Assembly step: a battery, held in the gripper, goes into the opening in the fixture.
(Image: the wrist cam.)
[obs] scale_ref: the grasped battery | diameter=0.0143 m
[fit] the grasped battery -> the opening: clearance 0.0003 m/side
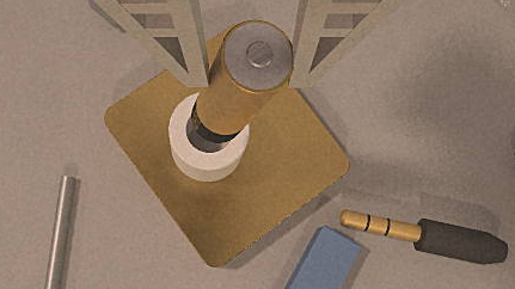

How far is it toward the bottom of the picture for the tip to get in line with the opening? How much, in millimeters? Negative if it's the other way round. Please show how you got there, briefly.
Tip at (217, 117), opening at (209, 129)
Gap along the axis ≈ 27.5 mm
Pushed straight in, it lands at (213, 139)
Its miss has a component of 10.0 px toward the bottom of the picture
Scale that way ≈ 3.1 px/mm
Offset = 10.0 / 3.1 = 3.2 mm
Answer: -3.2
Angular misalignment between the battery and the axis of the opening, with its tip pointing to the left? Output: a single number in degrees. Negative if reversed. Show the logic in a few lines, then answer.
Tip at (217, 117)
50 mm back along its center line: (258, 55)
If it were straight, that would be at (230, 47)
The difference has a component of 28.7 px to the right
At about 5.39 px/mm, that's 28.7 / 5.39 = 5.3 mm
Its upper end leans asin(5.3 / 50) = 6° that way, so its tip points to the left
Answer: 6
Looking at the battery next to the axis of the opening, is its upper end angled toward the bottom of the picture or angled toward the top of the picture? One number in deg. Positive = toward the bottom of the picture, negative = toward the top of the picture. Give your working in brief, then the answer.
Tip at (217, 117)
50 mm back along its center line: (258, 55)
If it were straight, that would be at (230, 47)
The difference has a component of 7.0 px toward the bottom of the picture
At about 5.15 px/mm, that's 7.0 / 5.15 = 1.4 mm
Its upper end leans asin(1.4 / 50) = 2° that way, so its tip points toward the top of the picture
Answer: 2
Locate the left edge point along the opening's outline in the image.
(185, 129)
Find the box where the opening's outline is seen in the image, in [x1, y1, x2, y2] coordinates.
[185, 106, 233, 152]
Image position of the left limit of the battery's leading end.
(191, 116)
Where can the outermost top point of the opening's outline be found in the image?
(209, 106)
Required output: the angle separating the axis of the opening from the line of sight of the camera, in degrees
14°
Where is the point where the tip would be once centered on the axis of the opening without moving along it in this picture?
(212, 105)
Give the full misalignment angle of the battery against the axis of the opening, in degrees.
6°
